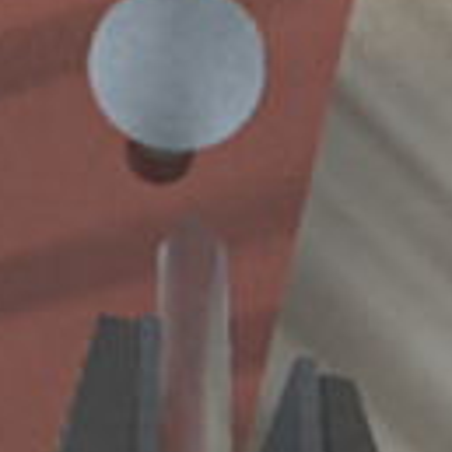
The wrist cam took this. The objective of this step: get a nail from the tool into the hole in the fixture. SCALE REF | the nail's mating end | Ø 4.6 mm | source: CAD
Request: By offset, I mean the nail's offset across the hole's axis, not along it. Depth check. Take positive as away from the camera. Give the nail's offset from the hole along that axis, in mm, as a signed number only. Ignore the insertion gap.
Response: +1.5
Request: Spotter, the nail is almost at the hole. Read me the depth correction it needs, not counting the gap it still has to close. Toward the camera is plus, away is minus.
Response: +1.5 mm
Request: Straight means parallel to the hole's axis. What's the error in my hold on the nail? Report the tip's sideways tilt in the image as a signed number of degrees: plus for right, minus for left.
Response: -4°
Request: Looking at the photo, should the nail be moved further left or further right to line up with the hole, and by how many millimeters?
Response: Further left, 3.1 mm
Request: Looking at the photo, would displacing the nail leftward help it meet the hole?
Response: Yes
